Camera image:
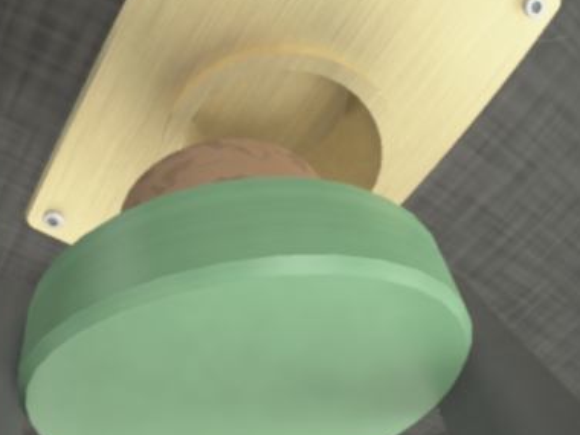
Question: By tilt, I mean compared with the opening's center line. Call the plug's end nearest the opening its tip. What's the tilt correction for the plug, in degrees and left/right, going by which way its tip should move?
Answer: 6° right
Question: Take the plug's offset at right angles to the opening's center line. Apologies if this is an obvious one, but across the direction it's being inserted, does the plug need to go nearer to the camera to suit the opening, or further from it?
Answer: further
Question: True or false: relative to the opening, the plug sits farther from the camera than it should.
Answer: False
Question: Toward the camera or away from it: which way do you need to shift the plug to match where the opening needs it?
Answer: Away
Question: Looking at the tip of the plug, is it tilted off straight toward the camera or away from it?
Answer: Toward
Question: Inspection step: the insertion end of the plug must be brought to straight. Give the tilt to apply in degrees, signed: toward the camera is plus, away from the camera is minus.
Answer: -6°
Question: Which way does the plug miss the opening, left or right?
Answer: left
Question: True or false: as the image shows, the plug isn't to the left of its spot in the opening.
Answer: False
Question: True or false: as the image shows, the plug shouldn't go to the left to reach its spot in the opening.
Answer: True
